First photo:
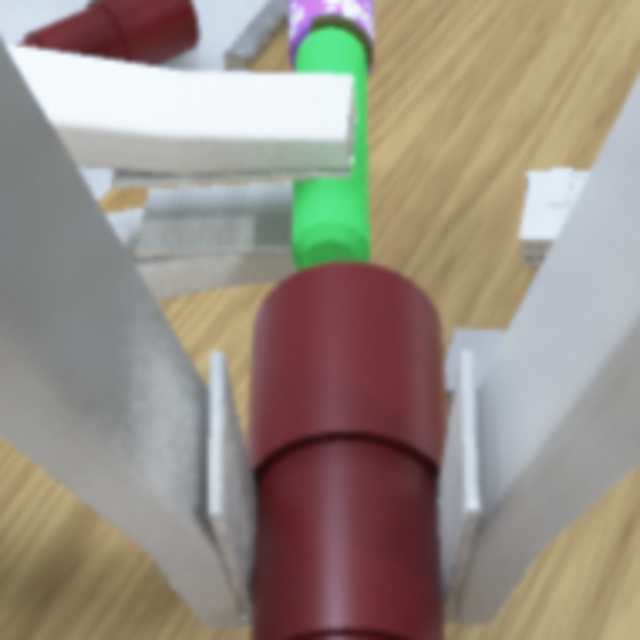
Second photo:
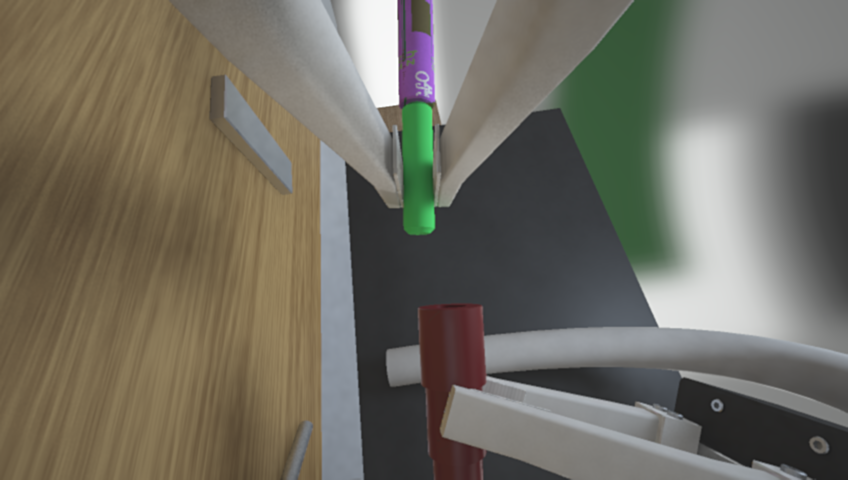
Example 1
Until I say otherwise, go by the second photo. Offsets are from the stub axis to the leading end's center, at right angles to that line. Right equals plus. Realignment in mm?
-9.8 mm
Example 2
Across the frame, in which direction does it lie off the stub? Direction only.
right
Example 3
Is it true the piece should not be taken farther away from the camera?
Yes
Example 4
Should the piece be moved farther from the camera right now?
No
